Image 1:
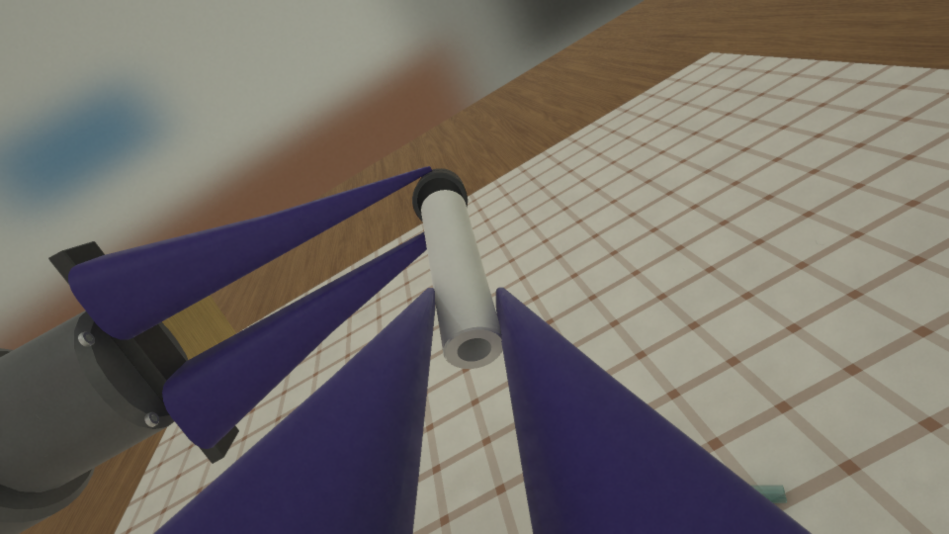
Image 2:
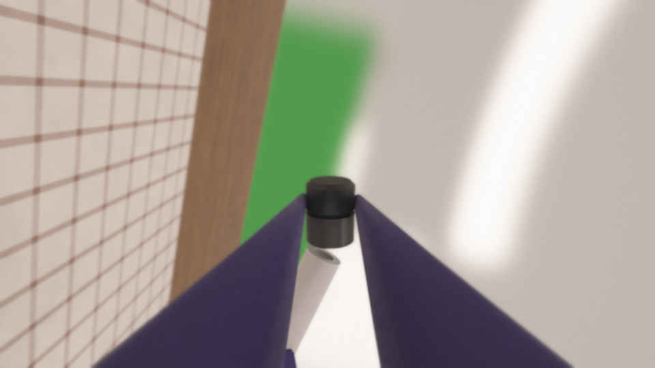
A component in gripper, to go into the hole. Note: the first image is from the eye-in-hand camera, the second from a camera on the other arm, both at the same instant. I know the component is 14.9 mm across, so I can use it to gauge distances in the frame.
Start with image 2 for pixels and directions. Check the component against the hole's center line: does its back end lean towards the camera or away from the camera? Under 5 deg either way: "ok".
Towards

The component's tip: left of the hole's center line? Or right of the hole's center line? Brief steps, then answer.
Tip at [324, 254], hole at [330, 239]
Gap along the axis ≈ 6.5 mm
Pushed straight in, it lands at [324, 239]
Its miss has a component of 6.0 px left
Scale that way ≈ 2.51 px/mm
Offset = 6.0 / 2.51 = 2.4 mm
Answer: Left

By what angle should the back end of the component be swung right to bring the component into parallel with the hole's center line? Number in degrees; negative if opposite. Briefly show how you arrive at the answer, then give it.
Tip at [324, 254]
30 mm back along its center line: [293, 318]
If it were straight, that would be at [324, 320]
The difference has a component of 31.0 px left
At about 2.4 px/mm, that's 31.0 / 2.4 = 12.9 mm
Its back end leans asin(12.9 / 30) = 25° that way, so its tip points right
Answer: 25

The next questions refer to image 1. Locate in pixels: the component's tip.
[443, 209]

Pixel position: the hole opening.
[440, 200]

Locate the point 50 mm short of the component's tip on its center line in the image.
[467, 317]

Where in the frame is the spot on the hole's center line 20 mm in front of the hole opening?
[439, 209]

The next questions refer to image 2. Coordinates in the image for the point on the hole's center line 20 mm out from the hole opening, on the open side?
[330, 285]

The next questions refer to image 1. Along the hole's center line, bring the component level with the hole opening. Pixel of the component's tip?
[443, 206]

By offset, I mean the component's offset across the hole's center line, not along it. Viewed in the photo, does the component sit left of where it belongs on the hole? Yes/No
No

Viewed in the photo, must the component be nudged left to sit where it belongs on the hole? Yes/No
Yes
